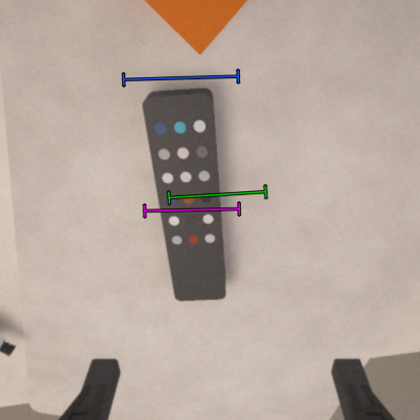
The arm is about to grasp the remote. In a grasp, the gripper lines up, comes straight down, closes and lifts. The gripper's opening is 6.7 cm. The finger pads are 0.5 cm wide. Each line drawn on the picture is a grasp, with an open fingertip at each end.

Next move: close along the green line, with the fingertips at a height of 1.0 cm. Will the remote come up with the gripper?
No.
